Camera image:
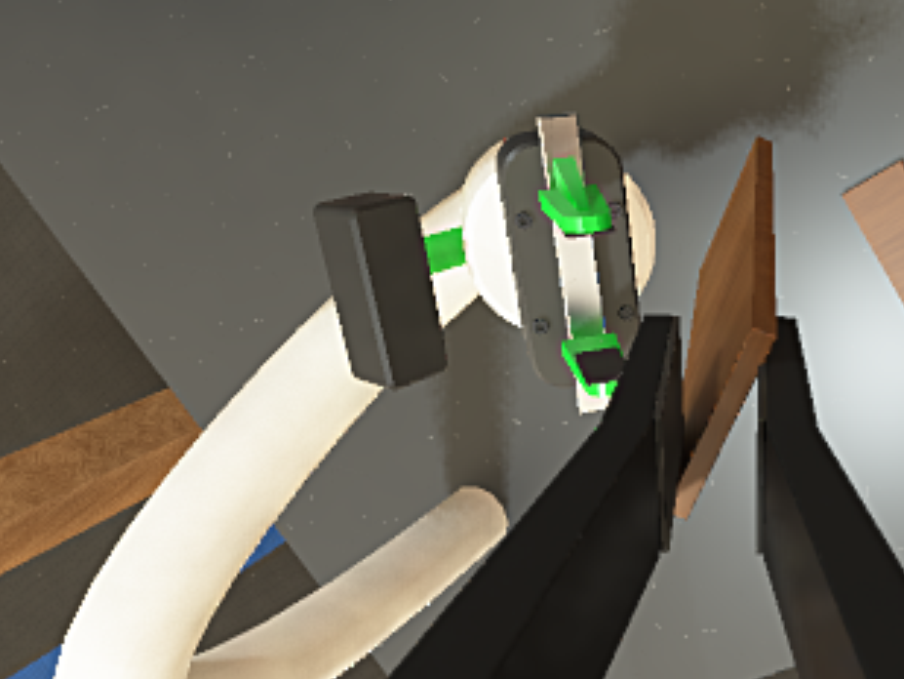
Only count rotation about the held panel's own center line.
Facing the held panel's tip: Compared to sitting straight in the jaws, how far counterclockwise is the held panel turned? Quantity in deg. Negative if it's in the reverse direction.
22
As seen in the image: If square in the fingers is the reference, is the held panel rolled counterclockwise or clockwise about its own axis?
clockwise
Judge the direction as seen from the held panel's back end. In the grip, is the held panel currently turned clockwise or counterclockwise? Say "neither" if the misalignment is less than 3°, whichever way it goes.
clockwise
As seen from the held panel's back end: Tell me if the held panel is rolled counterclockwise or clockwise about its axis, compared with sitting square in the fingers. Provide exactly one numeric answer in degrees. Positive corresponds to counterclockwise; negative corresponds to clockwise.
-22
